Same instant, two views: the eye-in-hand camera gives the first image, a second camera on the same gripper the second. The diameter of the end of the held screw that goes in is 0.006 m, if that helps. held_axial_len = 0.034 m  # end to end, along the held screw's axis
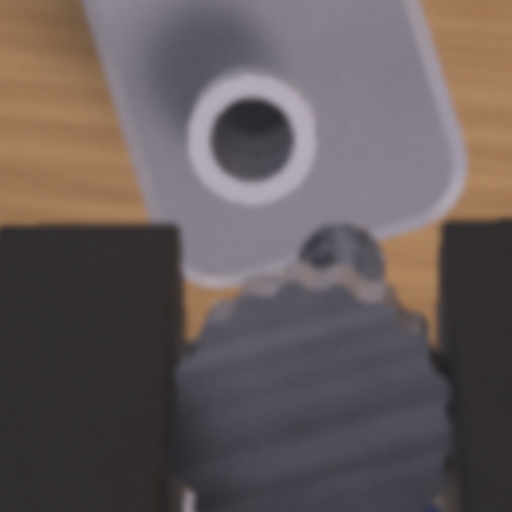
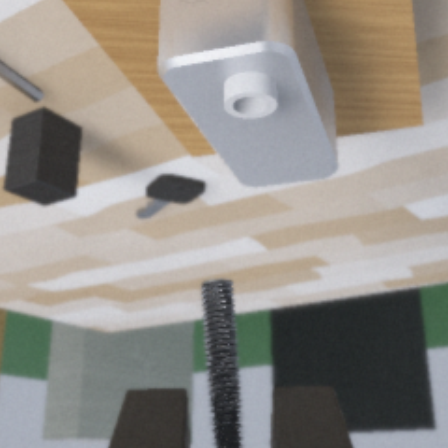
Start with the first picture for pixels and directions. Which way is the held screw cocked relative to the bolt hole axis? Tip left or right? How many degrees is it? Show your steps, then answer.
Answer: Tip at x=342, y=266
30 mm back along its center line: x=314, y=406
If it were straight, that would be at x=354, y=420
The difference has a component of 40.1 px left
At about 19.54 px/mm, that's 40.1 / 19.54 = 2.1 mm
Its rear end leans asin(2.1 / 30) = 4° that way, so its tip points right
Answer: Right, 4°

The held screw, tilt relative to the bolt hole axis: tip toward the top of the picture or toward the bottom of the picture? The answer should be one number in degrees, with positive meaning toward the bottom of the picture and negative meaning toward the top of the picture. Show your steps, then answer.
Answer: Tip at x=342, y=266
30 mm back along its center line: x=314, y=406
If it were straight, that would be at x=354, y=420
The difference has a component of 14.2 px toward the top of the picture
At about 19.87 px/mm, that's 14.2 / 19.87 = 0.7 mm
Its rear end leans asin(0.7 / 30) = 1° that way, so its tip points toward the bottom of the picture
Answer: +1

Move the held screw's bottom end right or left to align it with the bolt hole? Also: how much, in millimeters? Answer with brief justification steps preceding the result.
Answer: Tip at x=342, y=266, bolt hole at x=252, y=139
Gap along the axis ≈ 35.9 mm
Pushed straight in, it lands at x=333, y=151
Its miss has a component of 81.1 px right
Scale that way ≈ 12.17 px/mm
Offset = 81.1 / 12.17 = 6.7 mm
Answer: Left, 6.7 mm
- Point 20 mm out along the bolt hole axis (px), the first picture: x=246, y=195
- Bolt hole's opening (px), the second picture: x=250, y=105
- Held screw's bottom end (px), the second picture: x=216, y=282
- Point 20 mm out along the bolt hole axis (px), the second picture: x=252, y=200
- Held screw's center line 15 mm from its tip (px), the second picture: x=223, y=370
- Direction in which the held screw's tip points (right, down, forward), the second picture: [-0.08, -0.93, 0.36]
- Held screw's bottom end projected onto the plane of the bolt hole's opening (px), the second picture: x=216, y=103

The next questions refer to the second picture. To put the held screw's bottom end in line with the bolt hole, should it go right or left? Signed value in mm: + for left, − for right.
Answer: -6.6
